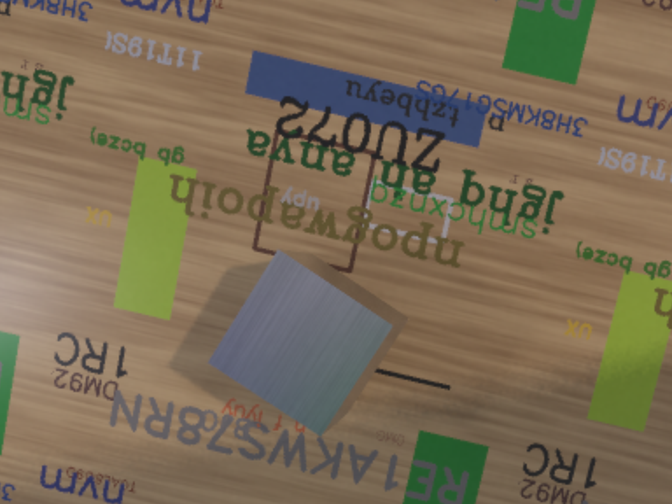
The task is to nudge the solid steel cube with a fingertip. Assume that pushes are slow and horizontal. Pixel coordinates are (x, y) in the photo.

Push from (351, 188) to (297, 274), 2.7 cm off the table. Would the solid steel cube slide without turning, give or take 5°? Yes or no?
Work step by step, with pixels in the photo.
In the photo, it goes mostly down.
The center of mass is at (316, 338). Projected to the push's height, it's at (312, 340).
The push's line passes left of the center of mass.
Pushing down, left of the center of mass, turns it counterclockwise.
Answer: No
